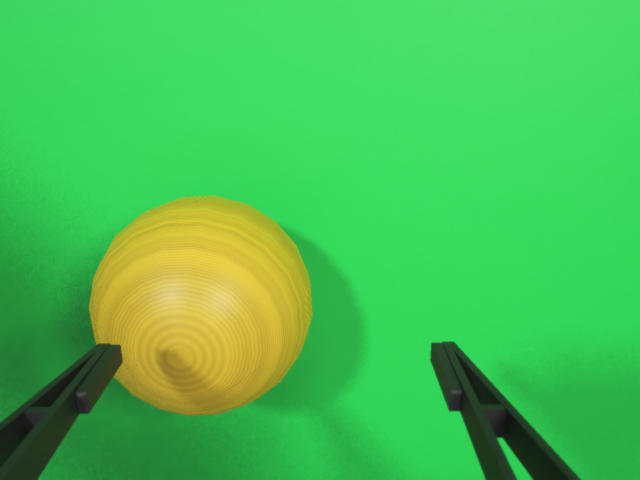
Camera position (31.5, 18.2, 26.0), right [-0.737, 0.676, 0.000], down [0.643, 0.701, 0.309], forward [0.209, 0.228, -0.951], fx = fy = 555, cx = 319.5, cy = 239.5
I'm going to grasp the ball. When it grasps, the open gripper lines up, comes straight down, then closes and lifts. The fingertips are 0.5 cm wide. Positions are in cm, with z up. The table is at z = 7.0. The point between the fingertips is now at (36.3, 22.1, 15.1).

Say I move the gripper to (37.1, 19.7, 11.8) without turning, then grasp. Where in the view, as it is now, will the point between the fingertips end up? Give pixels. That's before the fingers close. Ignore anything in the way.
(203, 249)

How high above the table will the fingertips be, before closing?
4.8 cm

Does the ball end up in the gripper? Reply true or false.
false

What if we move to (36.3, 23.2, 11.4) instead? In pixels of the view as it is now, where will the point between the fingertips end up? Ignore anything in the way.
(312, 312)

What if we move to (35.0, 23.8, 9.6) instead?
(358, 275)

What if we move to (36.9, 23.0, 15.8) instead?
(283, 414)

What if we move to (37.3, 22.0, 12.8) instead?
(254, 330)

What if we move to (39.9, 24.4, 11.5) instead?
(253, 413)

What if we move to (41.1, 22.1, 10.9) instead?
(176, 376)

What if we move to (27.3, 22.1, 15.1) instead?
(621, 63)
